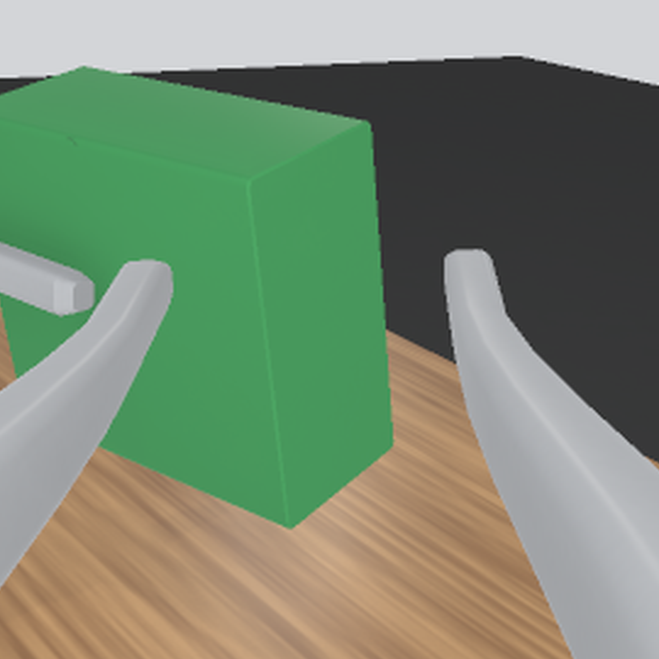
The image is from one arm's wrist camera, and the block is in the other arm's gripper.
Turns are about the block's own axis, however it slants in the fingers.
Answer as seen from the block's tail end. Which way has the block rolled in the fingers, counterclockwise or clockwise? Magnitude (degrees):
Clockwise, 11°
